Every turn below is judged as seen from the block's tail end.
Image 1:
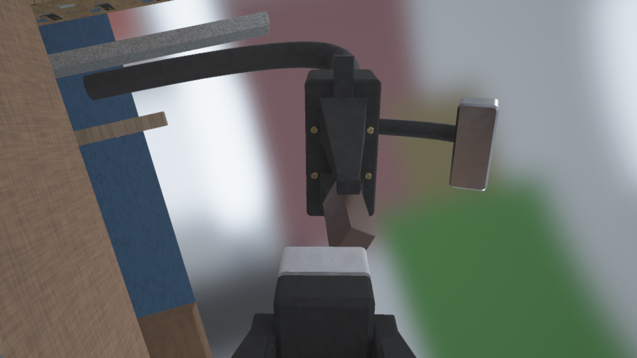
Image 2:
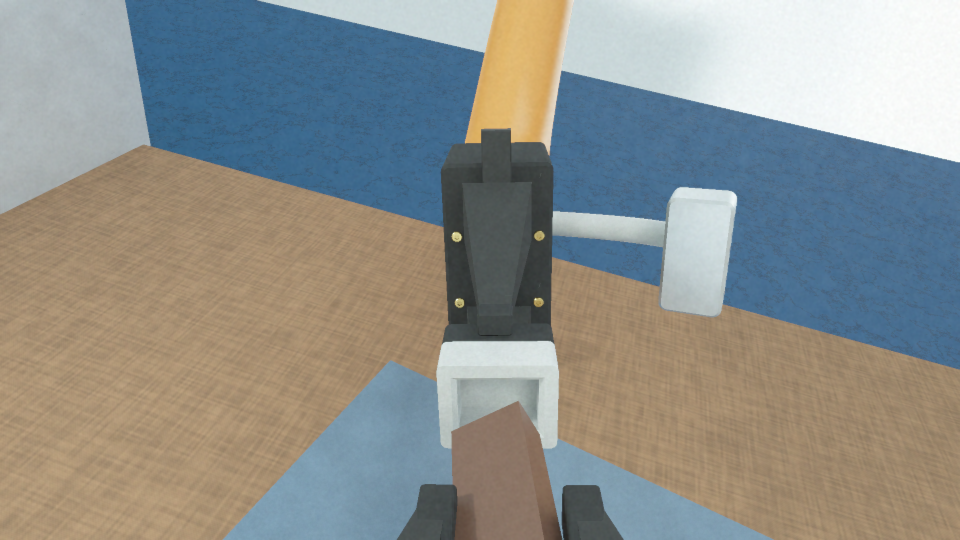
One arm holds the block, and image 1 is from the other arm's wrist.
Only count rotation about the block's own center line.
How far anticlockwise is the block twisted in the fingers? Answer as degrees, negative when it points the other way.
26
